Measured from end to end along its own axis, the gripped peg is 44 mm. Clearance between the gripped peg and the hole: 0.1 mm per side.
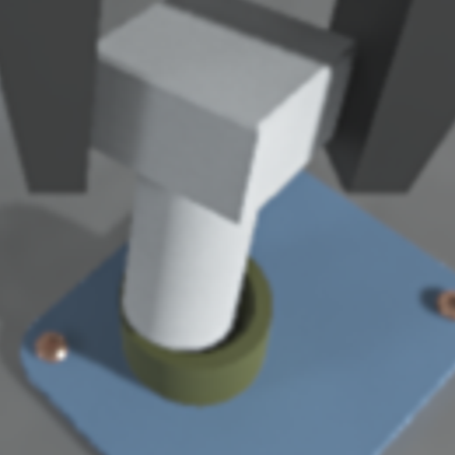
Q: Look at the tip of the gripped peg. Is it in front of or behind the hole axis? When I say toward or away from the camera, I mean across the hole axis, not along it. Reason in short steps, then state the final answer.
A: Tip at (175, 316), hole at (194, 298)
Gap along the axis ≈ 2.6 mm
Pushed straight in, it lands at (175, 324)
Its miss has a component of 27.5 px toward the viewer
Scale that way ≈ 6.4 px/mm
Offset = 27.5 / 6.4 = 4.3 mm
Answer: In front
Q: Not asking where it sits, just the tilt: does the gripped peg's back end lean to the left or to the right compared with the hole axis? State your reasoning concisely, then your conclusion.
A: Tip at (175, 316)
30 mm back along its center line: (205, 145)
If it were straight, that would be at (176, 192)
The difference has a component of 27.0 px to the right
At about 8.88 px/mm, that's 27.0 / 8.88 = 3.0 mm
Its back end leans asin(3.0 / 30) = 6° that way, so its tip points to the left
Answer: Right
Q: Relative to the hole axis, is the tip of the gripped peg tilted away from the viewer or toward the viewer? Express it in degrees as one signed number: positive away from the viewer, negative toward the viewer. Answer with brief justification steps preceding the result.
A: If it were straight, the gripped peg would be seen about 27° from end-on
It's seen about 42° from end-on
Its back end leans 42 - 27 = 15° away from the viewer, so its tip points toward the viewer
Answer: -15
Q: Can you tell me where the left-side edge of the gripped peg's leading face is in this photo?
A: (136, 310)
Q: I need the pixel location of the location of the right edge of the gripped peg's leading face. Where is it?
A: (214, 321)
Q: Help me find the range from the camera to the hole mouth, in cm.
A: 13.5 cm
